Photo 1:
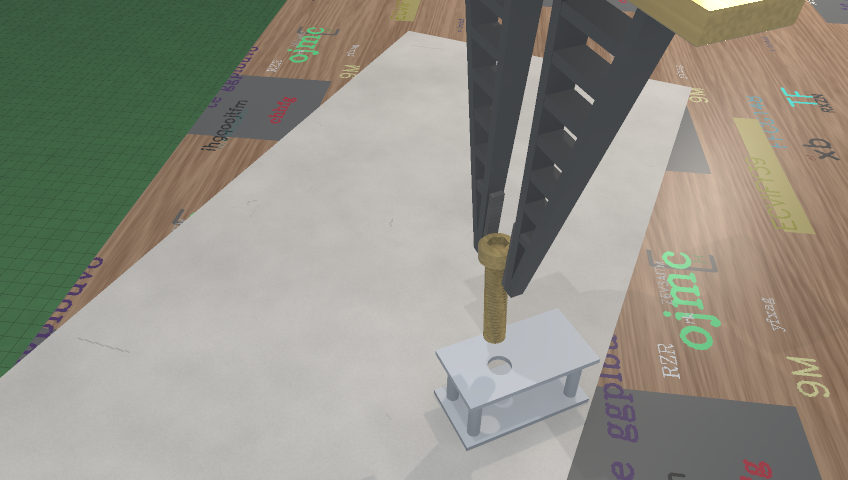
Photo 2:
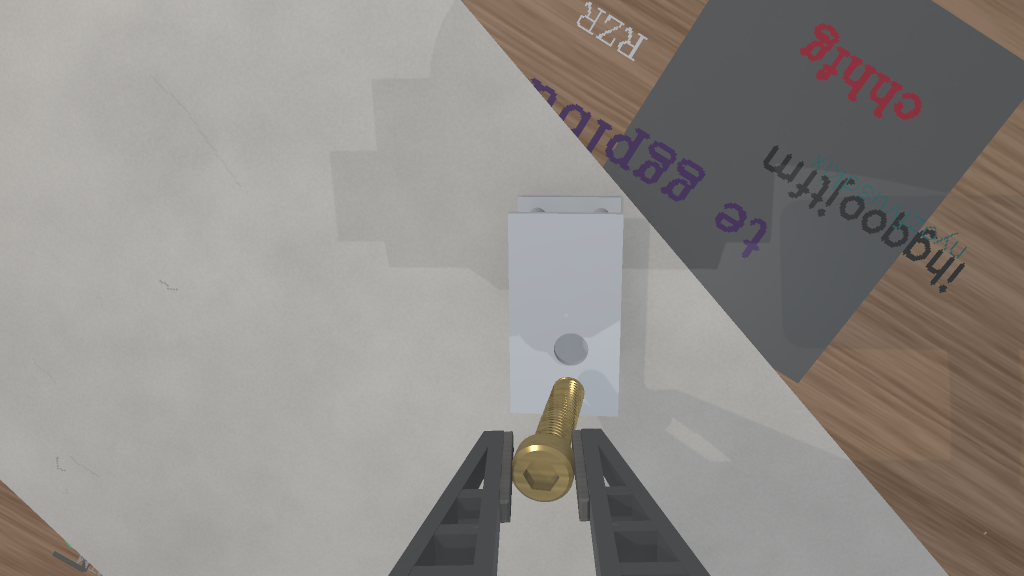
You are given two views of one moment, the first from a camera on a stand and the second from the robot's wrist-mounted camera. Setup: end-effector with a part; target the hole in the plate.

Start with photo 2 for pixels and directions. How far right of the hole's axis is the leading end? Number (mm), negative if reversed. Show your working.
Leading end at (568, 391), hole at (570, 349)
Gap along the axis ≈ 17.9 mm
Pushed straight in, it lands at (571, 363)
Its miss has a component of 1.7 px right
Scale that way ≈ 3.85 px/mm
Offset = 1.7 / 3.85 = 0.4 mm
Answer: +0.4
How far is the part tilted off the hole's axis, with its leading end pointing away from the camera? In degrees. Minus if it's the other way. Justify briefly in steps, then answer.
If it were straight, the part would be seen about 24° from end-on
It's seen about 25° from end-on
Its rear end leans 25 - 24 = 1° farther from the camera, so its leading end points closer to the camera
Answer: -1
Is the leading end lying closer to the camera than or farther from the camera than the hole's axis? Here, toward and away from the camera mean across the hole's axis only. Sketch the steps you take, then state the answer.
Photo 2: leading end at (568, 391), hole at (570, 349)
Photo 1: leading end at (494, 336), hole at (499, 365)
Let g be the gap along the axis, d the offset away from photo 2's camera, and s the offset to the right in photo 2
s ≈ 0.4 mm
In photo 2 it looks 10.1 mm out along the axis: 0.35 g + 0.94 d = 10.1
In photo 1 it looks 9.5 mm out along the axis: 0.64 g - 0.39 d - 0.66 s = 9.5
Solving: g = 17.8 mm, d = 4.1 mm
Answer: farther
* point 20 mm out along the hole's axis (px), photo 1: (504, 328)
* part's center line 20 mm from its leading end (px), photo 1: (496, 292)
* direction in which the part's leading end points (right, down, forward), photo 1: [0.03, 0.81, 0.58]
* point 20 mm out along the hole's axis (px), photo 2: (567, 379)
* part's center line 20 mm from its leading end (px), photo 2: (556, 428)
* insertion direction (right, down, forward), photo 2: [0.11, -0.28, 0.95]
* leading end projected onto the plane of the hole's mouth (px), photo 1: (490, 369)
